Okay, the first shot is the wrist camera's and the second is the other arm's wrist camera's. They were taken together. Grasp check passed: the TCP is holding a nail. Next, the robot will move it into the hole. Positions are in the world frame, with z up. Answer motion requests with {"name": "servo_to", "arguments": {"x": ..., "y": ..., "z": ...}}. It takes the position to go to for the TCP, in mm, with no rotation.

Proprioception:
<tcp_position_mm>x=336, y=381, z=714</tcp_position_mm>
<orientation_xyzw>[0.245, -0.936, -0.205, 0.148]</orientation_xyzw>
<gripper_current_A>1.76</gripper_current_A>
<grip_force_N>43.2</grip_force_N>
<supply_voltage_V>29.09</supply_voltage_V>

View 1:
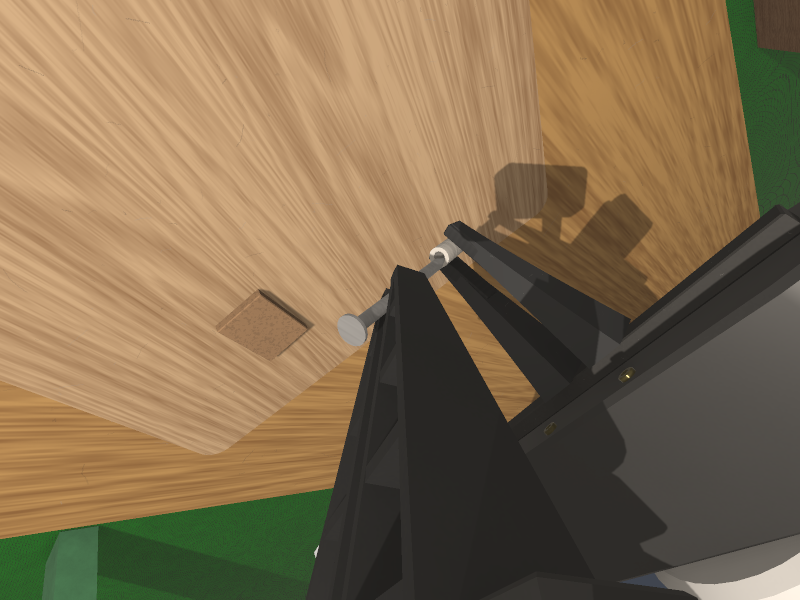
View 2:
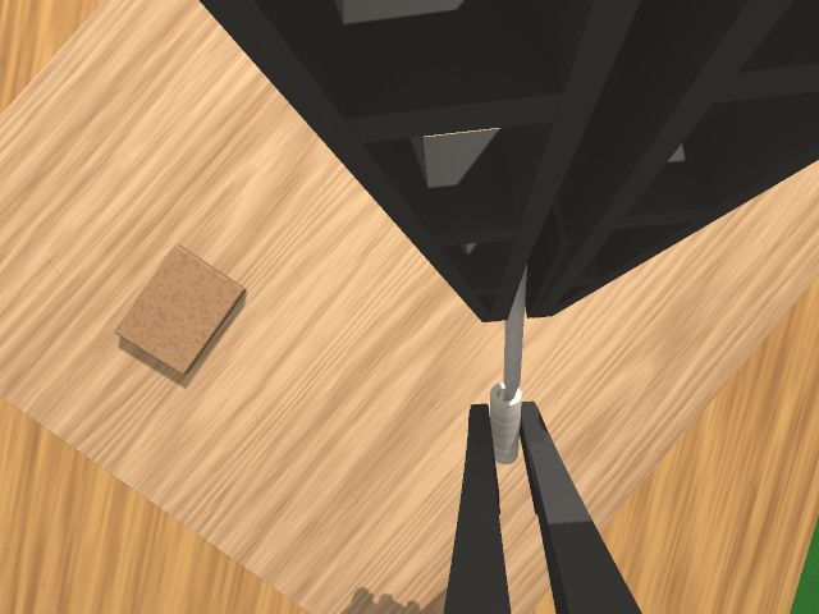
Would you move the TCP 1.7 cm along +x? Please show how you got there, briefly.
Now at x=336, y=381, z=714
Move by x=17, y=0, z=0
x: 336 + 17 = 353
y: 381 + 0 = 381
z: 714 + 0 = 714
=> {"name": "servo_to", "arguments": {"x": 353, "y": 381, "z": 714}}
